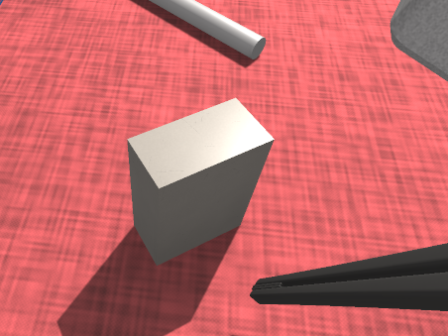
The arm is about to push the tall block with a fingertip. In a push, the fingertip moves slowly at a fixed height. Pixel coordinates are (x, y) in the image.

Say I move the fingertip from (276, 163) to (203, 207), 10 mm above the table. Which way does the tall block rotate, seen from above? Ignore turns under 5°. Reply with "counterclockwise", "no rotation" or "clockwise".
no rotation
